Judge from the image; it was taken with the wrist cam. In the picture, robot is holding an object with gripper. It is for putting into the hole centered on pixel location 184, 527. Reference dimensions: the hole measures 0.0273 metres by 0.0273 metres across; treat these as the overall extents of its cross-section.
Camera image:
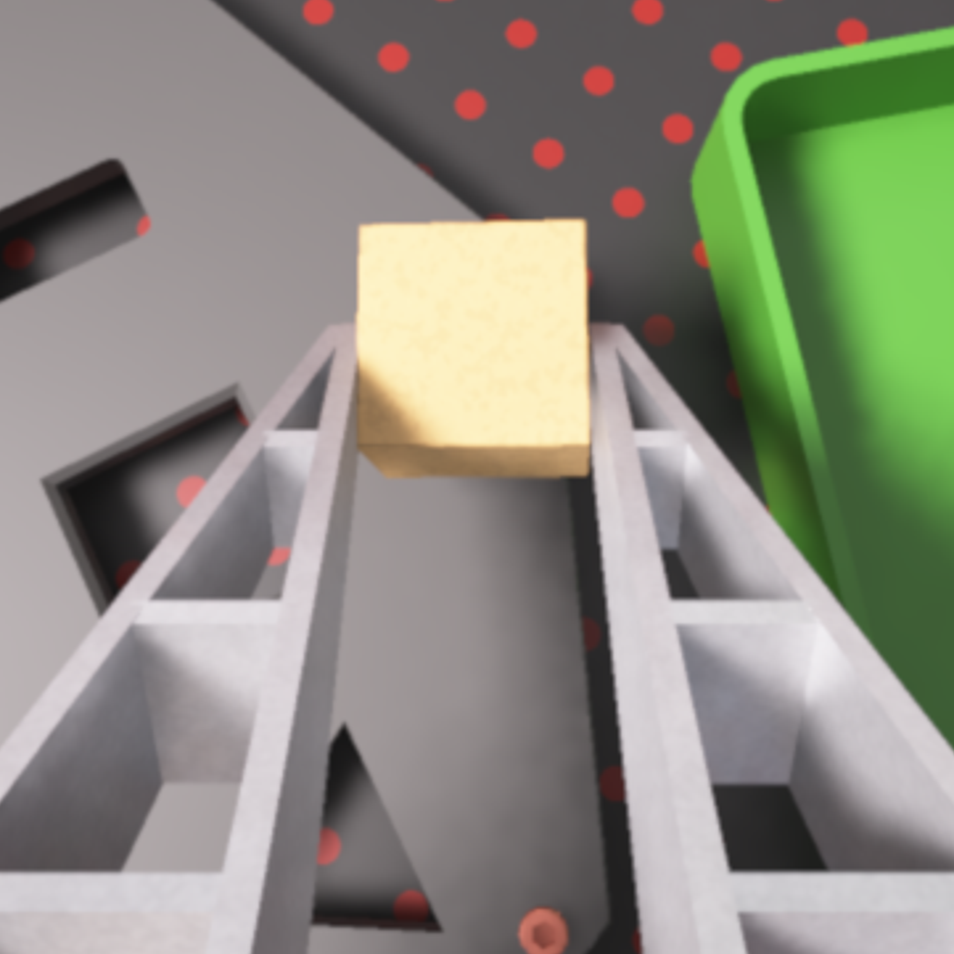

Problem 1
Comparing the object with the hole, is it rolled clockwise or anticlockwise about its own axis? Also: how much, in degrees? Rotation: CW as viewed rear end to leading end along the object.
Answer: 27° clockwise
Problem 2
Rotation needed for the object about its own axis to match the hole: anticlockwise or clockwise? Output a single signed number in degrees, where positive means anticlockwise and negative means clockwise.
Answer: 27
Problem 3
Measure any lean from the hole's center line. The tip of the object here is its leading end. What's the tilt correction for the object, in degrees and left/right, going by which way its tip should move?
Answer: 4° left
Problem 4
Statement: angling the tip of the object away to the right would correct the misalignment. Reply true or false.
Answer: false
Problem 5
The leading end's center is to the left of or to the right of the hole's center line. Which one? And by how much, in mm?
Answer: 40.7 mm right
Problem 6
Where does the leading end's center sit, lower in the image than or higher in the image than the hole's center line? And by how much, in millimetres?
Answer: 17.4 mm higher
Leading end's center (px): (486, 379)
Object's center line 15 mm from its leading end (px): (478, 352)
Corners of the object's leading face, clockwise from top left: (390, 286), (583, 282), (587, 476), (387, 478)
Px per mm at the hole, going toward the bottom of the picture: 7.5
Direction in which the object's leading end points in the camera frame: [0.07, 0.24, 0.97]
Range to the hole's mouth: 18.3 cm
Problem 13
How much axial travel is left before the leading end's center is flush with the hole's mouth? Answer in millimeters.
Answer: Can't tell exactly when looking along the axis: roughly 10 to 29 mm. A look from the side would settle it.
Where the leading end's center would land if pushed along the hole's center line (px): (485, 400)
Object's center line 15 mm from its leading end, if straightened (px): (487, 353)
